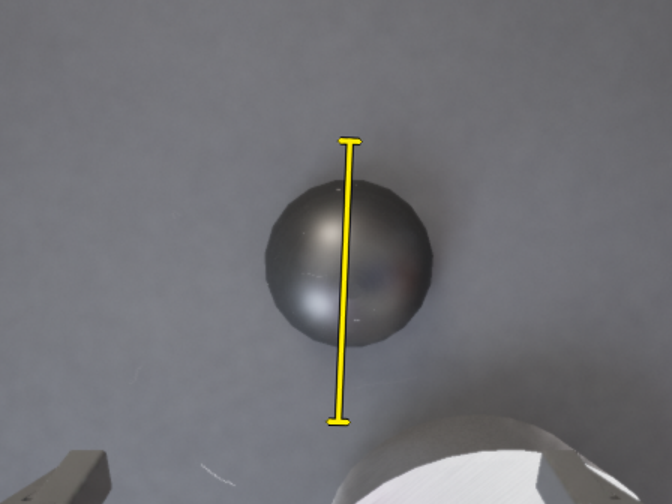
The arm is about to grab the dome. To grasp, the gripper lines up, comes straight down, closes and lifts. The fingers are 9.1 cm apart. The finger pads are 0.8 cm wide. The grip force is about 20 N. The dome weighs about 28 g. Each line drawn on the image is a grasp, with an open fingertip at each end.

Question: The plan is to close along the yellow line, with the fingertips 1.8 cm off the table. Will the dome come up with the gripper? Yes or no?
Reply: No
